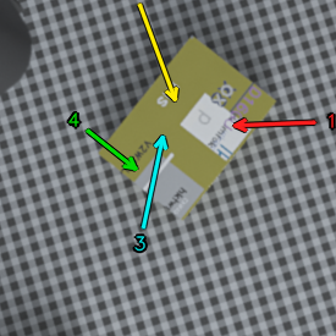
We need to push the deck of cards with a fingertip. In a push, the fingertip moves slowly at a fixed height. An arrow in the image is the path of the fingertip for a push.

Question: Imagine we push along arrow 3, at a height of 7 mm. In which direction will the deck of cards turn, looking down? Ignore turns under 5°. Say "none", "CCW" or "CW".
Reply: CW

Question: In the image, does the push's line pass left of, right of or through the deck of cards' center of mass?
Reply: Left of it

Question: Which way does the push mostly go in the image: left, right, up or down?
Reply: up

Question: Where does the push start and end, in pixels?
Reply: From [143, 227] to [162, 137]
